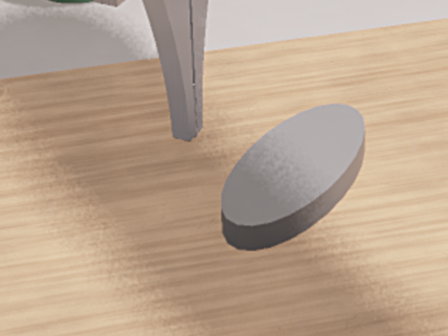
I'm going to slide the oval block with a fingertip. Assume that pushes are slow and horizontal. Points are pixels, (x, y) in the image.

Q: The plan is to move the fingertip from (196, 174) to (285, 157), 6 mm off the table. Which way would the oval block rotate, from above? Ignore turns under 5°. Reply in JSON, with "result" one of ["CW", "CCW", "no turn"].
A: {"result": "CW"}
